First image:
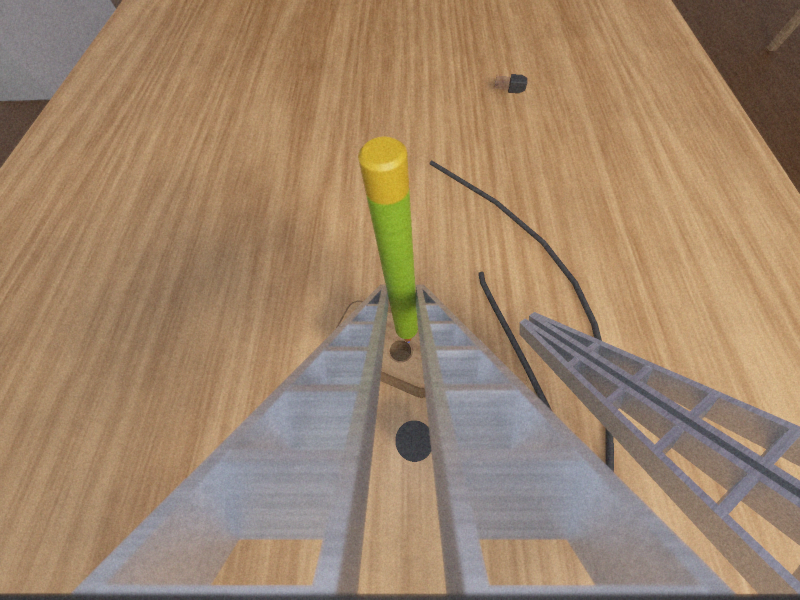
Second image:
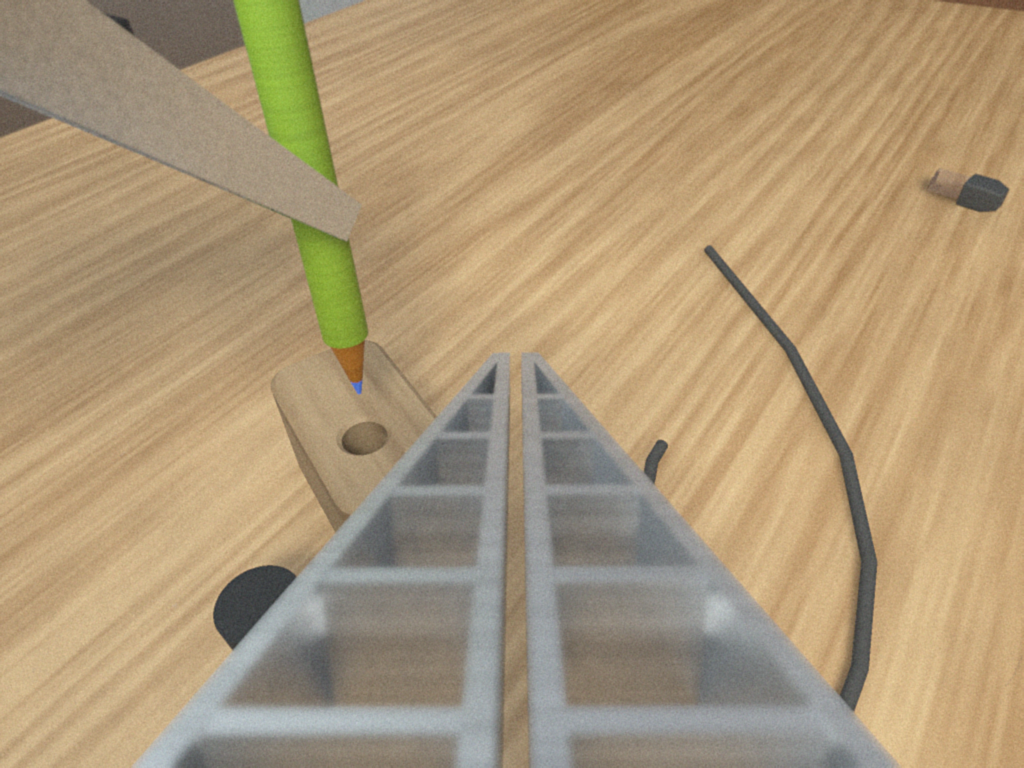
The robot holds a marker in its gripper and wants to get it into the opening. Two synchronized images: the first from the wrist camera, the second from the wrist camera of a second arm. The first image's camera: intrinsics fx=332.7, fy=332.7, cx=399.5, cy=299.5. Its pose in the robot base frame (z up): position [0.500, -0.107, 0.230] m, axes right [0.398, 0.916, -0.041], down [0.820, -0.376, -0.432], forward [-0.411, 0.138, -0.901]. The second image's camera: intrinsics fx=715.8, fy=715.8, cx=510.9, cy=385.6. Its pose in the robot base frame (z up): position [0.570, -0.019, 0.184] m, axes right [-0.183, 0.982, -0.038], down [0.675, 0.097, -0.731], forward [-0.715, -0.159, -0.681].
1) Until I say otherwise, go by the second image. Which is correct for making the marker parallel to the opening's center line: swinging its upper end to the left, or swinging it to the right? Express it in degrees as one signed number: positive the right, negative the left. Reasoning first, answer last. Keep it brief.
Leading end at [359, 392]
50 mm back along its center line: [317, 215]
If it were straight, that would be at [316, 221]
The difference has a component of 2.9 px to the right
At about 4.81 px/mm, that's 2.9 / 4.81 = 0.6 mm
Its upper end leans asin(0.6 / 50) = 1° that way, so its leading end points to the left
Answer: -1

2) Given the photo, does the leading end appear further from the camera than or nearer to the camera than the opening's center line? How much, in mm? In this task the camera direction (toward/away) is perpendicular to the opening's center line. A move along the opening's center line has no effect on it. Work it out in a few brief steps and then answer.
The second image: leading end at [359, 392], opening at [363, 434]
The first image: leading end at [408, 341], opening at [400, 349]
Let g be the gap along the axis, d the offset away from the second image's camera, and s the offset to the right in the second image
s ≈ 1.7 mm
In the second image it looks 10.8 mm out along the axis: 0.71 g + 0.71 d = 10.8
In the first image it looks 5.0 mm across the axis (right is positive): -0.71 d + 0.71 s = 5.0
Solving: g = 20.6 mm, d = -5.3 mm
Answer: nearer, 5.3 mm

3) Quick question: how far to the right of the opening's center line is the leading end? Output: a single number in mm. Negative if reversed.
1.7

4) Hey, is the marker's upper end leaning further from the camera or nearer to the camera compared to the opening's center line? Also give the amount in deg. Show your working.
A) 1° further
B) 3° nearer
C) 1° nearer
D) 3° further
If it were straight, the marker would be seen about 48° from end-on
It's seen about 51° from end-on
Its upper end leans 51 - 48 = 3° further from the camera, so its leading end points nearer to the camera
Answer: D
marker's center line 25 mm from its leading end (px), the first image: [405, 323]
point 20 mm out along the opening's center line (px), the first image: [398, 339]
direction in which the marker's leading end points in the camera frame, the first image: [0.07, 0.47, 0.88]
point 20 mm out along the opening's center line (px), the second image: [350, 383]
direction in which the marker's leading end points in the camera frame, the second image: [0.04, 0.76, 0.64]
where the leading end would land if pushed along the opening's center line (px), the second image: [372, 446]
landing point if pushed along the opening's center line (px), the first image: [409, 352]
